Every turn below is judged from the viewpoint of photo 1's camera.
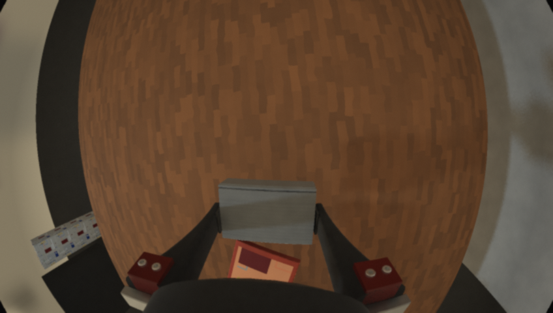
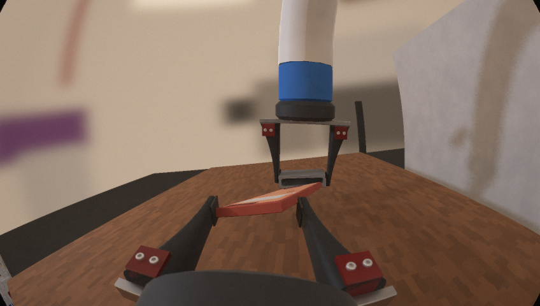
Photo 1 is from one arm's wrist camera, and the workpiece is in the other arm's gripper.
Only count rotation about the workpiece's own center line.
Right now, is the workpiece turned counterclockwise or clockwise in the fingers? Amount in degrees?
clockwise, 12.1°
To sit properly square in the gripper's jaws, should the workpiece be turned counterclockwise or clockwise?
counterclockwise
